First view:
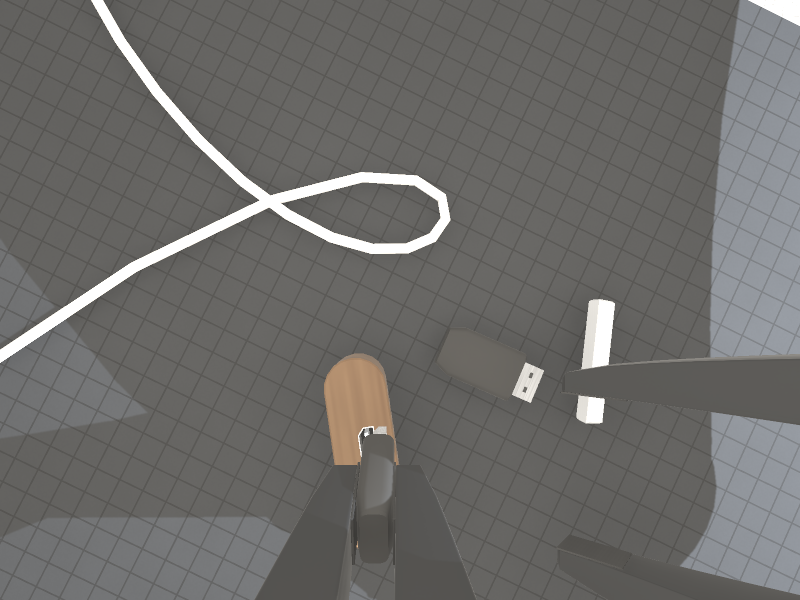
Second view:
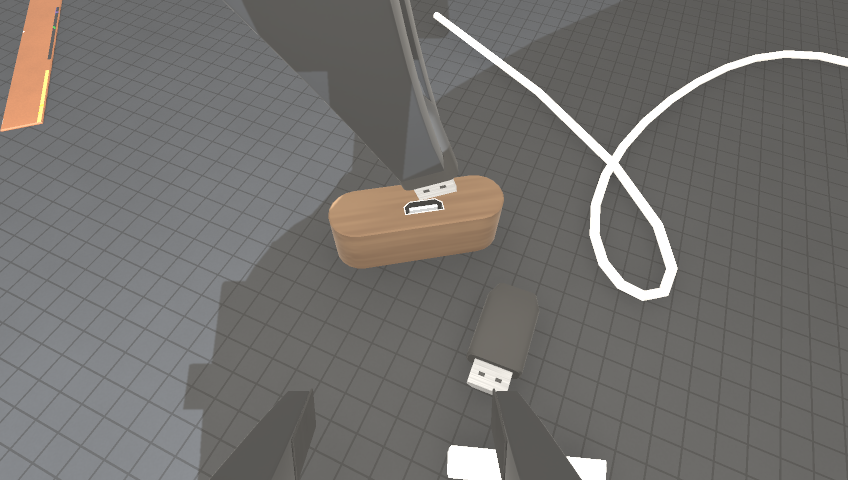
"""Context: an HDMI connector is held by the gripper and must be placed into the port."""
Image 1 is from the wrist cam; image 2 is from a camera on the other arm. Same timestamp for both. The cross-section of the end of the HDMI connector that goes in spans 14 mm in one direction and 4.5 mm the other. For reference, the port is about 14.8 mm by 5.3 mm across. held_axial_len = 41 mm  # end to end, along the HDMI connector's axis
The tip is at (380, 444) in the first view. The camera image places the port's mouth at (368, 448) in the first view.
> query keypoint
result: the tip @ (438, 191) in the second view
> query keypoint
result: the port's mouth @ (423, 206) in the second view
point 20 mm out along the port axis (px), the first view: (366, 465)
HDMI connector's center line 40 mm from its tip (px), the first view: (374, 535)
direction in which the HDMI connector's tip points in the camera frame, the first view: [0.00, -0.30, 0.95]
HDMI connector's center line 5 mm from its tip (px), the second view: (433, 182)
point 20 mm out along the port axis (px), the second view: (424, 171)
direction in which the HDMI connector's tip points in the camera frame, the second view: [0.33, 0.54, 0.78]
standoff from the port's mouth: 14 mm
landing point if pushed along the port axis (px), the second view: (436, 214)
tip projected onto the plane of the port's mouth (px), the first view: (380, 434)
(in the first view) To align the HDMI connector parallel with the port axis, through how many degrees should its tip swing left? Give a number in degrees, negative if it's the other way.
2
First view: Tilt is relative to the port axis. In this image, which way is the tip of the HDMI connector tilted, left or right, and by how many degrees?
Right, 2 degrees
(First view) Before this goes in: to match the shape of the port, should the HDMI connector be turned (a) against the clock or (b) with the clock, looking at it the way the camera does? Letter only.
a
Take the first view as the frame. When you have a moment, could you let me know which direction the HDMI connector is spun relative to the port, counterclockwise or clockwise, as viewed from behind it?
Clockwise
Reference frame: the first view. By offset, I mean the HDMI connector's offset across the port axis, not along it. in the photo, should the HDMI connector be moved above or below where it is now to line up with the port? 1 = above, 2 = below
2
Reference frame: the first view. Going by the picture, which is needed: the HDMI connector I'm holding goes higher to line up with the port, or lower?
lower
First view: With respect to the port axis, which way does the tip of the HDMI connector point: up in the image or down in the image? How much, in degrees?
up, 20 degrees
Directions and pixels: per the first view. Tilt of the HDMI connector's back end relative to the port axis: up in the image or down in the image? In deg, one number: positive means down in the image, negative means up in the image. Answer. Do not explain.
20
